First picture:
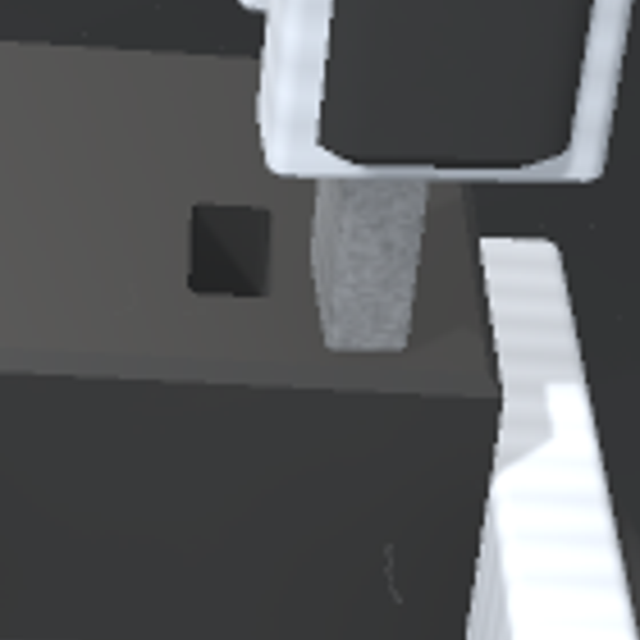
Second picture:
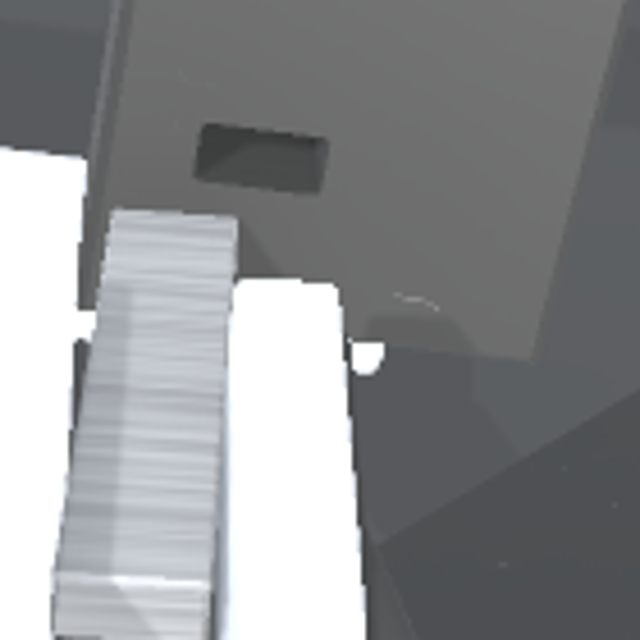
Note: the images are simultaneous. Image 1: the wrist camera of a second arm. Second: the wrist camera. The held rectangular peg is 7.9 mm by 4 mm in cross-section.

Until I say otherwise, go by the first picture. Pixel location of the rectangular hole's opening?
(231, 249)

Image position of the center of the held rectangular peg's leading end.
(356, 303)

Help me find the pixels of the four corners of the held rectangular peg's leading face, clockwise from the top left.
(308, 255), (385, 255), (407, 354), (325, 354)

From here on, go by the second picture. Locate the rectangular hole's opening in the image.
(261, 159)

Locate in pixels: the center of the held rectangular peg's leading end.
(173, 237)

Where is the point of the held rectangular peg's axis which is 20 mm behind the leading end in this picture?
(151, 428)

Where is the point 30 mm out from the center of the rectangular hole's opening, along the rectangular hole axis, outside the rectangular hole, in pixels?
(271, 460)

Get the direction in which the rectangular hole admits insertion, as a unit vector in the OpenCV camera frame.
[-0.08, -0.44, 0.89]

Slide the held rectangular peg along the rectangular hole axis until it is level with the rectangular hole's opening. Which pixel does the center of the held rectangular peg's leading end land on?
(173, 234)

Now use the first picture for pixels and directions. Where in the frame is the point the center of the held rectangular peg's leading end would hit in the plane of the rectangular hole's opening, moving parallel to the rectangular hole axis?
(355, 308)

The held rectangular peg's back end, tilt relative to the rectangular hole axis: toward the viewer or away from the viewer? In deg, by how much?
3 degrees toward

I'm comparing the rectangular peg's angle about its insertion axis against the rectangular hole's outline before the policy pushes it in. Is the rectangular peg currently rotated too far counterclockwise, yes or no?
Yes.

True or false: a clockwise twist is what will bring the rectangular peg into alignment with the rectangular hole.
True

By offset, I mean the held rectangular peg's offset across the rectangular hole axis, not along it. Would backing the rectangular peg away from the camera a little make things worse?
No

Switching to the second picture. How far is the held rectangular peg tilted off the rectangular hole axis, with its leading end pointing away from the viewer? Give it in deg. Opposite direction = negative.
+1

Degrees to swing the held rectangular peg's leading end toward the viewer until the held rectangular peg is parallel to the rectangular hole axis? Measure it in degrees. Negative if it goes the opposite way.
+1

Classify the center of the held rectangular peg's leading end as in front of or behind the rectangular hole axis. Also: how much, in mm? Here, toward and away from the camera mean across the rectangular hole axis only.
5 mm behind
